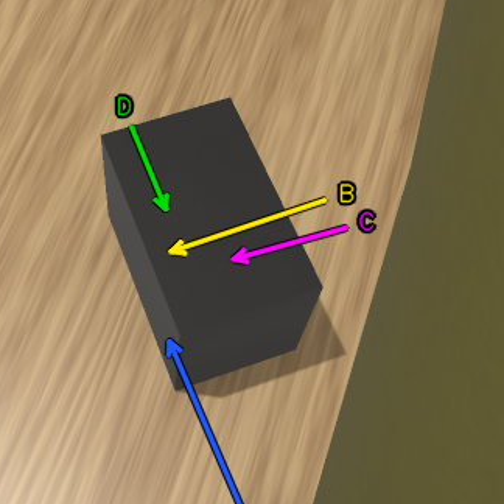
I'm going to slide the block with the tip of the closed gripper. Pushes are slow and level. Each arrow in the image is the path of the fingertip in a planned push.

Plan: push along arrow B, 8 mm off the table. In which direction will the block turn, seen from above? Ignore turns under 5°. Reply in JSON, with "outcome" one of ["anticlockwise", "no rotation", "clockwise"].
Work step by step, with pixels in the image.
The push goes from (324, 200) to (171, 251).
In the image, it goes mostly left.
The center of mass is at (202, 246). Projected to the push's height, it's at (199, 269).
The push's line passes above the center of mass.
Pushing left, above the center of mass, turns it counterclockwise.
Answer: {"outcome": "anticlockwise"}
